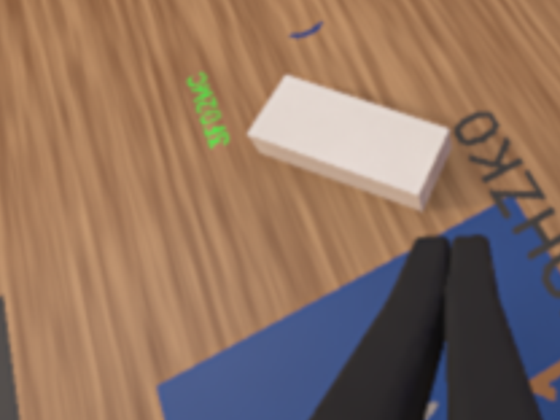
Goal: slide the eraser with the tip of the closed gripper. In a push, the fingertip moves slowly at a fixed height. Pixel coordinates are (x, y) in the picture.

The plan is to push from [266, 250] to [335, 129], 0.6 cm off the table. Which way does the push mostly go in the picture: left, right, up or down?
up

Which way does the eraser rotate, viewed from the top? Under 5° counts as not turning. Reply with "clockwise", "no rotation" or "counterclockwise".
clockwise
